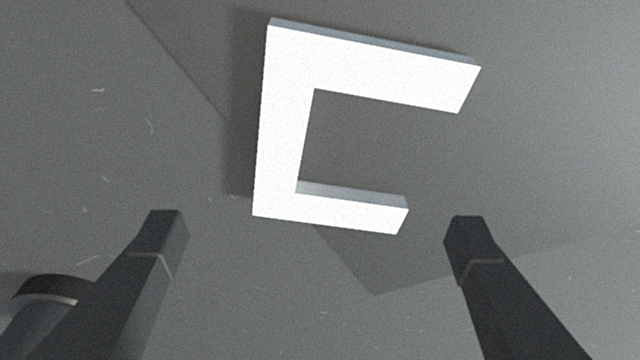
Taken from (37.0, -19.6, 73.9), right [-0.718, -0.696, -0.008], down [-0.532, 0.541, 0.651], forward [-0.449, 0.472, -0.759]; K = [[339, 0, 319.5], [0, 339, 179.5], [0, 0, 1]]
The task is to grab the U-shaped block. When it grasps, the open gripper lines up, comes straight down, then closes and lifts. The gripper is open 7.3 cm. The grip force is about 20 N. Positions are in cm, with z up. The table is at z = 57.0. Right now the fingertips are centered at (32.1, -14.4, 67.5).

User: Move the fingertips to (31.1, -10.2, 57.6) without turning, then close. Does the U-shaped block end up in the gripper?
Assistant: Yes
